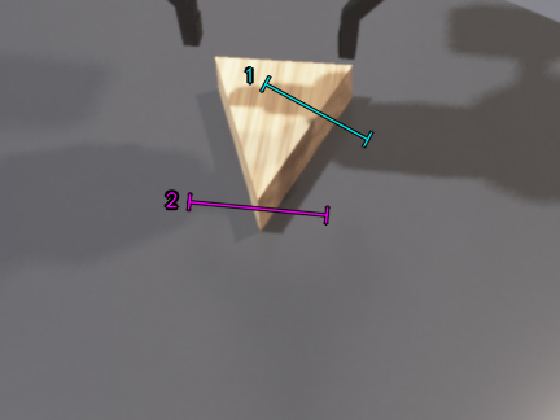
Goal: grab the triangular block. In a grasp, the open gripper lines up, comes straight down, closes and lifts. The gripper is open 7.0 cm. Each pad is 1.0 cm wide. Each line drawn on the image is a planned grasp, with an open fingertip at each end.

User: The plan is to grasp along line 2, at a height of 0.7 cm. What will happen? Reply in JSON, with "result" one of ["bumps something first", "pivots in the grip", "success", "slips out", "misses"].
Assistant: {"result": "success"}
